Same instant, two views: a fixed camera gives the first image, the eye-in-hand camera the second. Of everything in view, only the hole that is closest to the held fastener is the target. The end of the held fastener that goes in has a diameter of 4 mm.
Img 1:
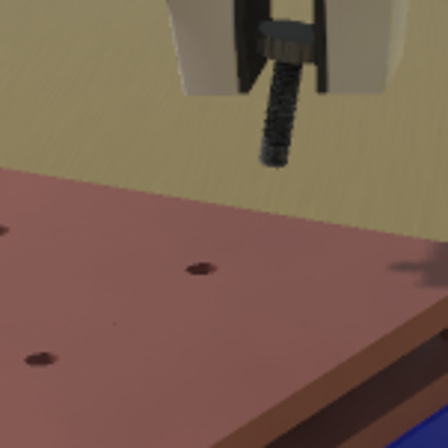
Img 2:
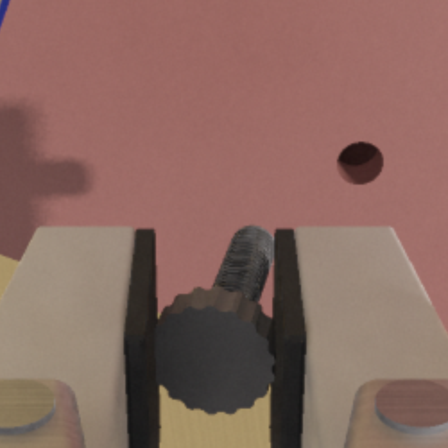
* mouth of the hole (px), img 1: [202, 268]
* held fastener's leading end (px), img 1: [272, 163]
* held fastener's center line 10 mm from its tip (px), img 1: [284, 91]
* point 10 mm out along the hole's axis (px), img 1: [197, 198]
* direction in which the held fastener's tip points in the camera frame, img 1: [-0.12, 0.87, 0.48]
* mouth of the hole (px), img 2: [360, 163]
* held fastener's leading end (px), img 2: [254, 244]
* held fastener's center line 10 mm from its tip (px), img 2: [231, 304]
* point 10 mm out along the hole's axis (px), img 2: [371, 211]
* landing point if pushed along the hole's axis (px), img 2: [250, 170]
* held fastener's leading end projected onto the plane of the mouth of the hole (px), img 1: [278, 267]

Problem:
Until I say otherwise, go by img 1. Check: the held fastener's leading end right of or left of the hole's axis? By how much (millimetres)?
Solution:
10 mm right

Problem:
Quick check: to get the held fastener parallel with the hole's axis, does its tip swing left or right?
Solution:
right

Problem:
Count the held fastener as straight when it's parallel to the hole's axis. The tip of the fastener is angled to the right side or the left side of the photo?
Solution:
It is angled to the left side.

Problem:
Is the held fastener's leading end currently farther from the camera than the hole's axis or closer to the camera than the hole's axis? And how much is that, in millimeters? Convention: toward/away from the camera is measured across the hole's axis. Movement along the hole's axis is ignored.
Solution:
1 mm closer

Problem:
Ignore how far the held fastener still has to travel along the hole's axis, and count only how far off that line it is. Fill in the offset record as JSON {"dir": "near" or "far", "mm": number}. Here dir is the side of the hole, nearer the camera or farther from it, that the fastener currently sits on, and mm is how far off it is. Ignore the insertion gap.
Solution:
{"dir": "near", "mm": 1}

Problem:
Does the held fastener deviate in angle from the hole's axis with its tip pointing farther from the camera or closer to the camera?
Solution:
farther

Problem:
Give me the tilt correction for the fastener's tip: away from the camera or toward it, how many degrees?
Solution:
Toward the camera, 2°
